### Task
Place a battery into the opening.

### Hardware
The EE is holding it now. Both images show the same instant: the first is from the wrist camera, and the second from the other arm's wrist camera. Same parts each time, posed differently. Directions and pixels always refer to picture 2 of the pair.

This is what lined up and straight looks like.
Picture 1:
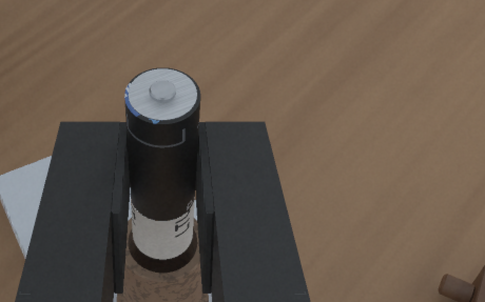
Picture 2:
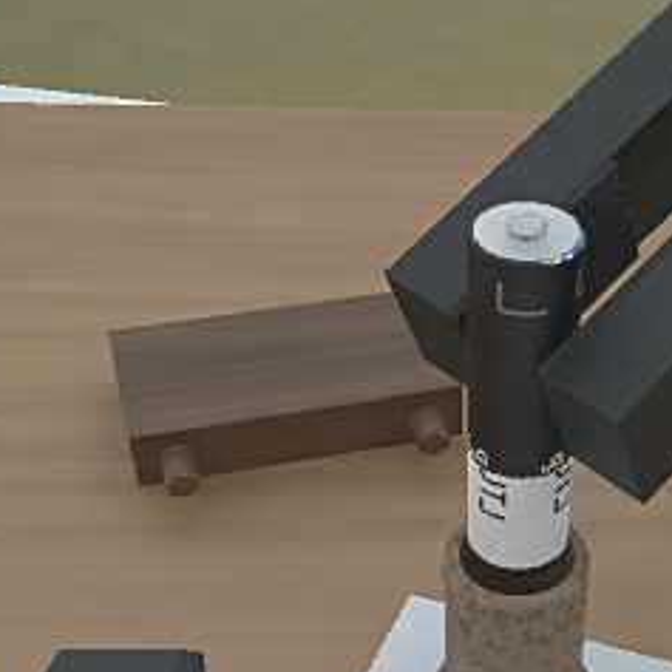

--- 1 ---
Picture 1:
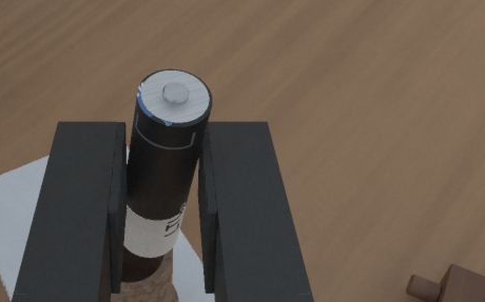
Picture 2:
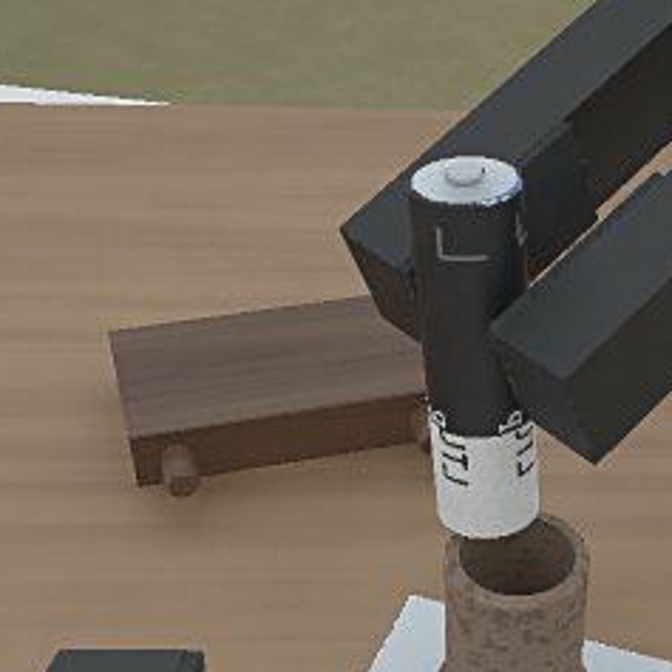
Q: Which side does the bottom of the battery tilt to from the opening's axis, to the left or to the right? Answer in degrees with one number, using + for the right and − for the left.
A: 4

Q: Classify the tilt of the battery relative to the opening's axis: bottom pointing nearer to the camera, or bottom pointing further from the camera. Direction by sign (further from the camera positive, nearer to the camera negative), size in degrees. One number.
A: -6

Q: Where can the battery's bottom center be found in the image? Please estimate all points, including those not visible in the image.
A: x=488, y=509

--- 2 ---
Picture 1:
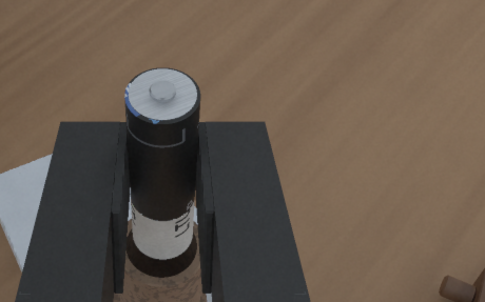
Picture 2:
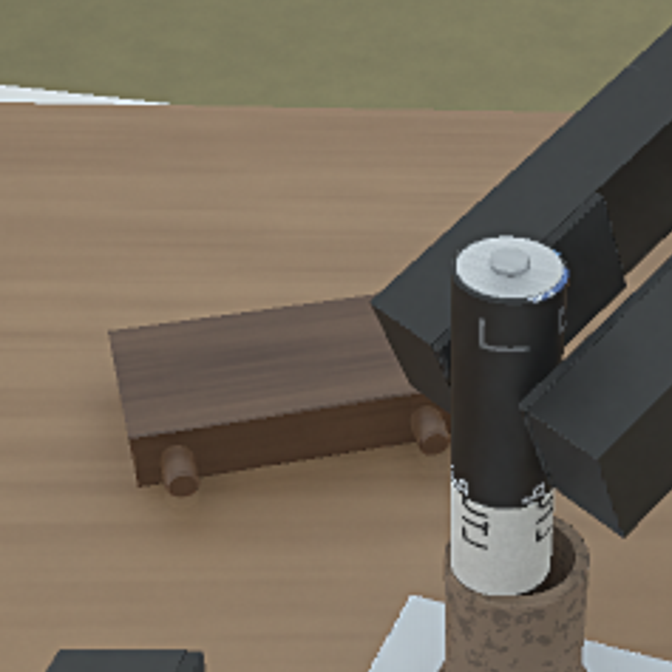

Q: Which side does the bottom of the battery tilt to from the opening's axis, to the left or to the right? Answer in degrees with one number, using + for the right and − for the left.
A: -1

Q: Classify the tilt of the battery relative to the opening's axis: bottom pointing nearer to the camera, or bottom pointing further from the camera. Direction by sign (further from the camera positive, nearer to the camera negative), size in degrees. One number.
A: 1

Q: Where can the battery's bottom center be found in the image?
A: x=500, y=562

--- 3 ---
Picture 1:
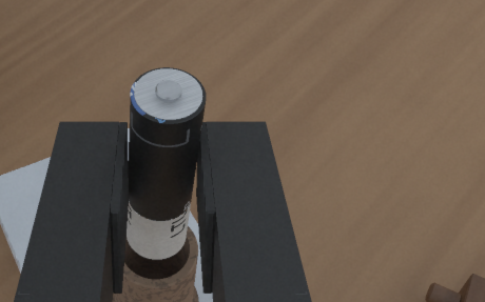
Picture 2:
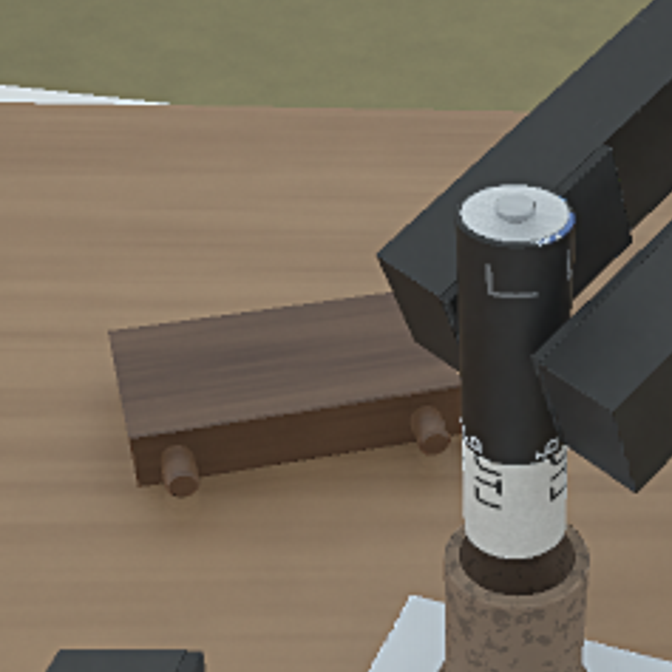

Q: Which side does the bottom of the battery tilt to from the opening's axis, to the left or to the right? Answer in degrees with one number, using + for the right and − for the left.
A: 1

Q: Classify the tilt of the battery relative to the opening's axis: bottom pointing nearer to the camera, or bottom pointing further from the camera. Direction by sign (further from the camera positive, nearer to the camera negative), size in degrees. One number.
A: -1

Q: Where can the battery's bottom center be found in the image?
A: x=515, y=526
